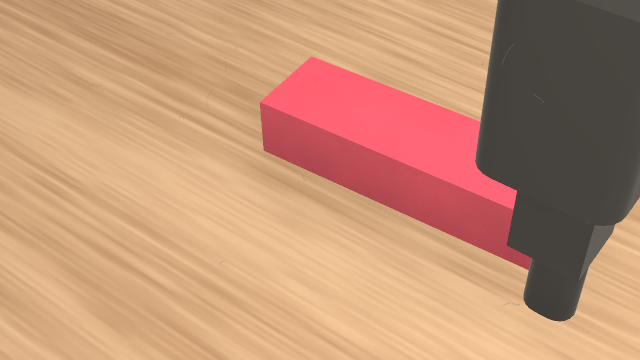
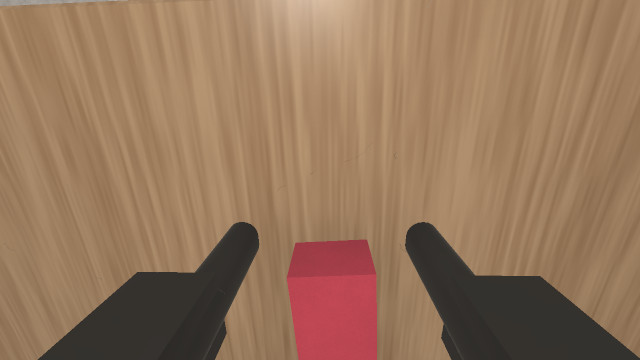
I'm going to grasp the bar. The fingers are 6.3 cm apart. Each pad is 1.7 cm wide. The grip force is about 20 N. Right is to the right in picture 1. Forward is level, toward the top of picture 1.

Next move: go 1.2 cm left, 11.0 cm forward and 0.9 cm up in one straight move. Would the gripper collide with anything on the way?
Yes
